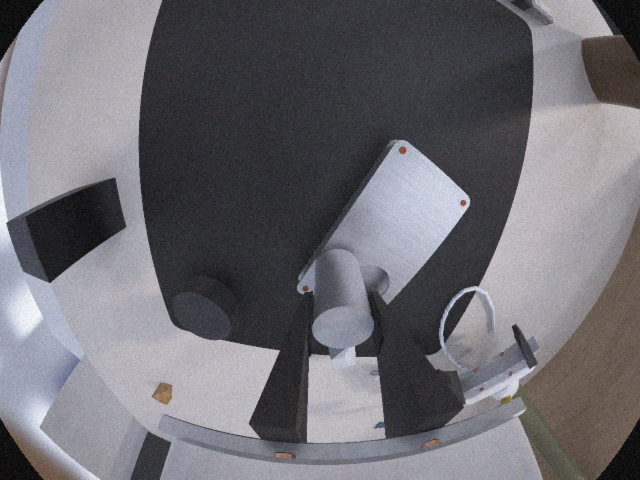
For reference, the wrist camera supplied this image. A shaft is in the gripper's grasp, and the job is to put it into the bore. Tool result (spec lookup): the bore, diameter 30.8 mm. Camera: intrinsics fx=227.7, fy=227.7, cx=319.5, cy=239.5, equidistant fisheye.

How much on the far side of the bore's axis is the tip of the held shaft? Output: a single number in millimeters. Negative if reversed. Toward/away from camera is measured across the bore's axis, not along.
-19.9

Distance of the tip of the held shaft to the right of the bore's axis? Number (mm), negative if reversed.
-16.4

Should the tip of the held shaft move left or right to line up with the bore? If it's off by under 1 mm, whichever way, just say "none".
right

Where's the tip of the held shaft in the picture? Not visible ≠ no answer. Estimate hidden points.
x=336, y=268

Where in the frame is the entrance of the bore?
x=367, y=285

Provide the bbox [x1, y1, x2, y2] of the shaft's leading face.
[315, 249, 358, 285]

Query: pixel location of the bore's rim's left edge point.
x=344, y=289

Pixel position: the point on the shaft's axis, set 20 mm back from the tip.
x=339, y=288

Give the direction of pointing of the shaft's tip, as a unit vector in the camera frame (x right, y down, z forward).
[0.01, -0.41, 0.91]

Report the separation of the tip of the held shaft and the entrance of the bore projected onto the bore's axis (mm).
3.7

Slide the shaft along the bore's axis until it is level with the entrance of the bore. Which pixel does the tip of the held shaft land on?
x=336, y=265

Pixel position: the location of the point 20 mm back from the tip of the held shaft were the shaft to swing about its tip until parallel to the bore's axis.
x=339, y=288
